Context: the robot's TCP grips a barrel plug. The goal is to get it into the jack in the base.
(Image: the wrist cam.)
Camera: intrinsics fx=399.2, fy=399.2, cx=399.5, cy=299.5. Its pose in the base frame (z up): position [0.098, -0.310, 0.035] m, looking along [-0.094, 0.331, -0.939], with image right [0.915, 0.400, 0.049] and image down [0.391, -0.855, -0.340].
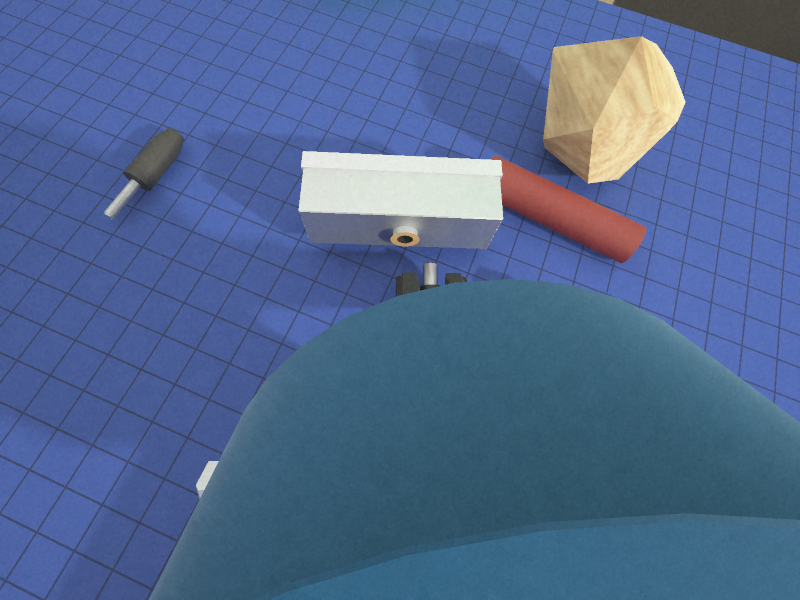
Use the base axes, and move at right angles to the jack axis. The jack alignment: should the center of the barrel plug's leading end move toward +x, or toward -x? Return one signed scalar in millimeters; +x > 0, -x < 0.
-9.5
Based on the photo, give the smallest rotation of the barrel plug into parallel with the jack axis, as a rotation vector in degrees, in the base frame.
[4, 1, 0]
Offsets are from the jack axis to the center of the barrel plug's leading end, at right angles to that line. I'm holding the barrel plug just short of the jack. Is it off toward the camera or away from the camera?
It's off away from the camera.
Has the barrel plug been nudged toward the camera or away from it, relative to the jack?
Away from it
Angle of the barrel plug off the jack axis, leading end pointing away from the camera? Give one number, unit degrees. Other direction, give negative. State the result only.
4
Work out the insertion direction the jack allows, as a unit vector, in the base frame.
[-0.39, 0.92, 0.00]
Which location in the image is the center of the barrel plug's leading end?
(430, 264)
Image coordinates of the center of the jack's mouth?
(405, 239)
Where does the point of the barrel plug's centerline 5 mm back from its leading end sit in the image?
(430, 275)
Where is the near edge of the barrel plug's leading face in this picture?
(430, 261)
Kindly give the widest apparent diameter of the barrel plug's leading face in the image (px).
10 px
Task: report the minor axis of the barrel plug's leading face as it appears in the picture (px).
5 px
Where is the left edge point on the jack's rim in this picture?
(396, 239)
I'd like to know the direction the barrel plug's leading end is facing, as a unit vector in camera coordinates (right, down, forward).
[0.01, -0.92, 0.40]
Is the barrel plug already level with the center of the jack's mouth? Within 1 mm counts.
no
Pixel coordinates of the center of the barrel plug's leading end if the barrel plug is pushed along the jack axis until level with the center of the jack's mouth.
(429, 253)
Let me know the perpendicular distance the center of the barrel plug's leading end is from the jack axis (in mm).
14.7 mm
